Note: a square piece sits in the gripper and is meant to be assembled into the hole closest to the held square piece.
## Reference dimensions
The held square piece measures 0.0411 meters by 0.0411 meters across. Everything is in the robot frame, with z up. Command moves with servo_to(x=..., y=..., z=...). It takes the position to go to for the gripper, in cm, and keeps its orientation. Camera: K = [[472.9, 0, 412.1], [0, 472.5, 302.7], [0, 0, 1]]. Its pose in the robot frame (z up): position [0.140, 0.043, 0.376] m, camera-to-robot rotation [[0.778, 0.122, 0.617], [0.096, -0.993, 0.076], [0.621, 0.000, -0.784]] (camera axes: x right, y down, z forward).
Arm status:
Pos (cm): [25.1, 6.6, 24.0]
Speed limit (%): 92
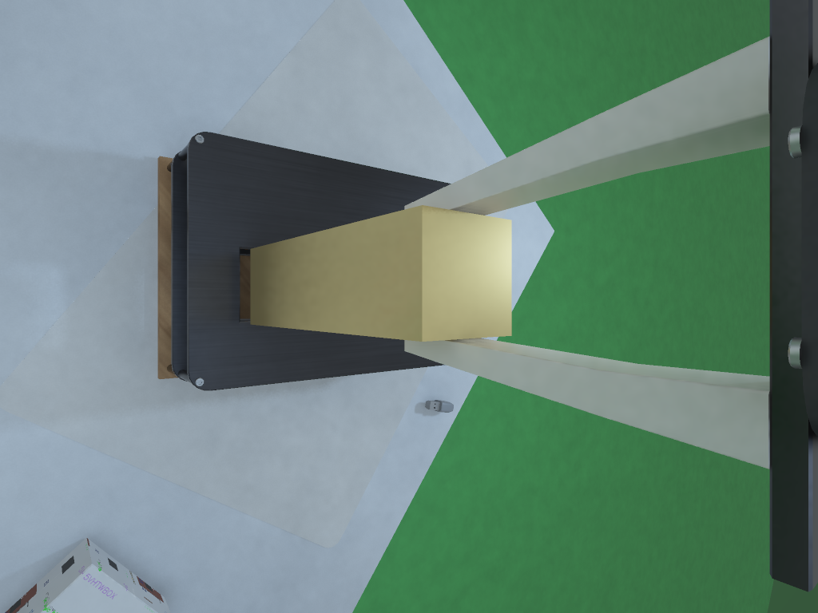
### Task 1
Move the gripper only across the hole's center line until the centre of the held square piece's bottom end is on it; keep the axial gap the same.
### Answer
servo_to(x=25.1, y=6.8, z=24.0)
